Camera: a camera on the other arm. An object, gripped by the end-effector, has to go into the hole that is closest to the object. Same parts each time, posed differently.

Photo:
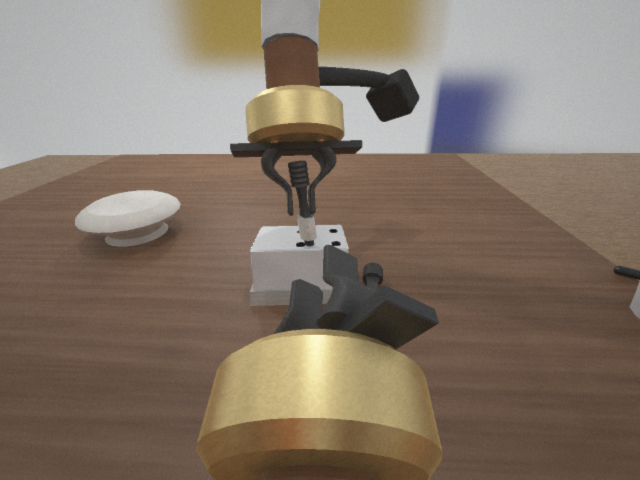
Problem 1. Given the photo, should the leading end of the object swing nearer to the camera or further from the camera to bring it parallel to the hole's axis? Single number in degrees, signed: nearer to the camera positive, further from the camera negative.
0
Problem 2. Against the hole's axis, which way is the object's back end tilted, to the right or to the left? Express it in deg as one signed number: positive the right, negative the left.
-6

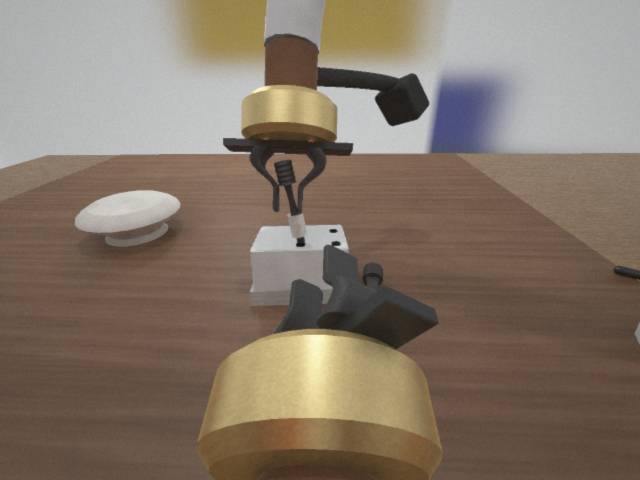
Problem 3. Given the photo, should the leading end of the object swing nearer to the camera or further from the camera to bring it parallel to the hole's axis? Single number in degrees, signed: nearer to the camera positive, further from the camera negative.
-2
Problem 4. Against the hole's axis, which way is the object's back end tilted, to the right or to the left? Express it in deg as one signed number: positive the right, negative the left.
-10

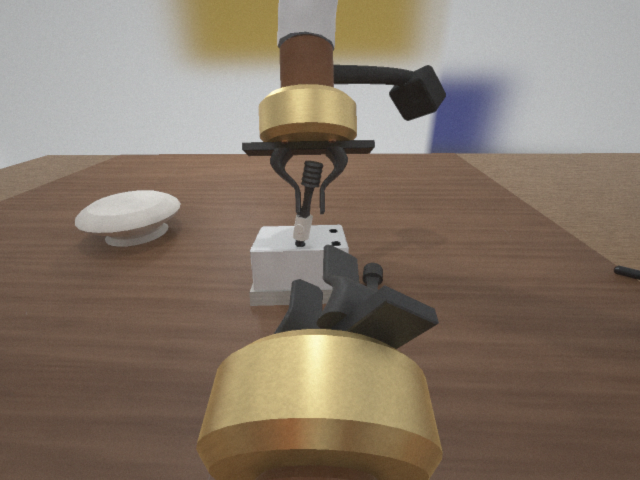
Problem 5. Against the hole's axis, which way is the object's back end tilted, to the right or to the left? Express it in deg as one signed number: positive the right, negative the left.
12

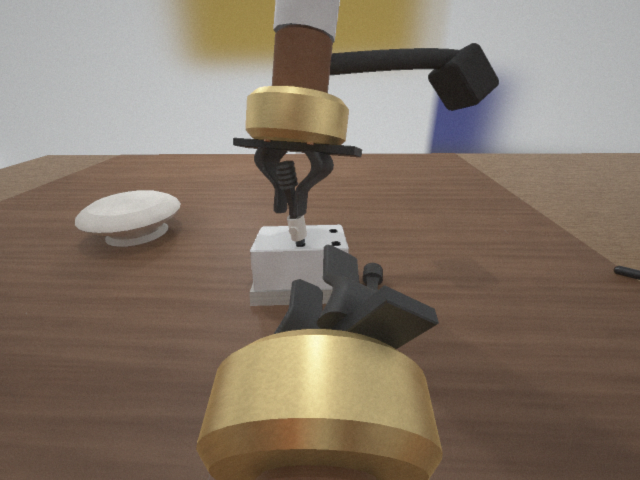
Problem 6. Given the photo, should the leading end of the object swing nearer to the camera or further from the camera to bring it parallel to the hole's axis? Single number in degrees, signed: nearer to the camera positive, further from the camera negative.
5
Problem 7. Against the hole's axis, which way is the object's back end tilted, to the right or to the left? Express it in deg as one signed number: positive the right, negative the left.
-8
